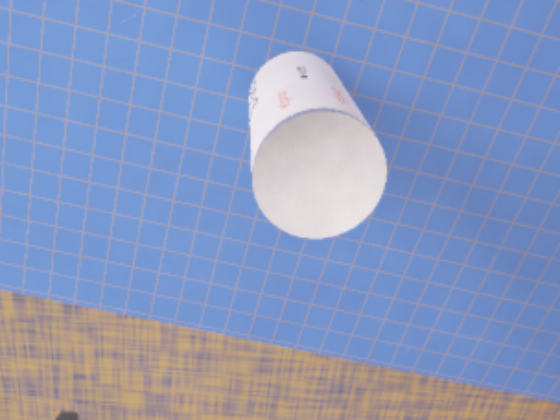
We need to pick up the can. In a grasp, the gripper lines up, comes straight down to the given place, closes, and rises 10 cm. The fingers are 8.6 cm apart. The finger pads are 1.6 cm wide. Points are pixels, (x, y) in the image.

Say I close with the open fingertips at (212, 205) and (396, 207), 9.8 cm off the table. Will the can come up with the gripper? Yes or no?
No
